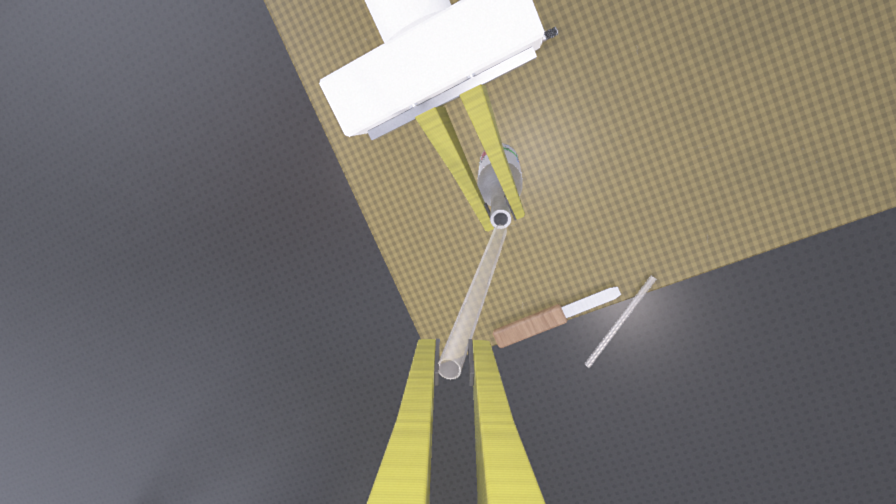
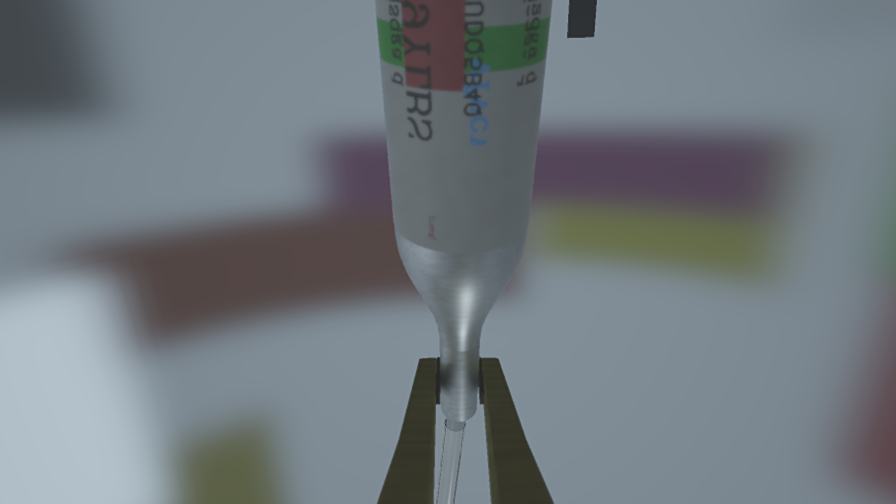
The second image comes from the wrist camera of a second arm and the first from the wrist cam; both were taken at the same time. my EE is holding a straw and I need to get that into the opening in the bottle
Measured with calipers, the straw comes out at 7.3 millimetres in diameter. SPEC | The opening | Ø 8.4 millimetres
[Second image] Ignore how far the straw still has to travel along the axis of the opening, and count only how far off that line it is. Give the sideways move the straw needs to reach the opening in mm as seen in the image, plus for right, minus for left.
+1.2 mm

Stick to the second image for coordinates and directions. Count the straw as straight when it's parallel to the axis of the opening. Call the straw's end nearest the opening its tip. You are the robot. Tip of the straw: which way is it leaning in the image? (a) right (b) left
a

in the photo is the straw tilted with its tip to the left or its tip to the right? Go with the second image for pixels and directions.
right

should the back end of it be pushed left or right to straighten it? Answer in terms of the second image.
right

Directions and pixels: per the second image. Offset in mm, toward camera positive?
-2.0 mm

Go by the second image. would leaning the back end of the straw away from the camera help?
yes

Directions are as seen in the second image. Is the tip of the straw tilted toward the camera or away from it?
away
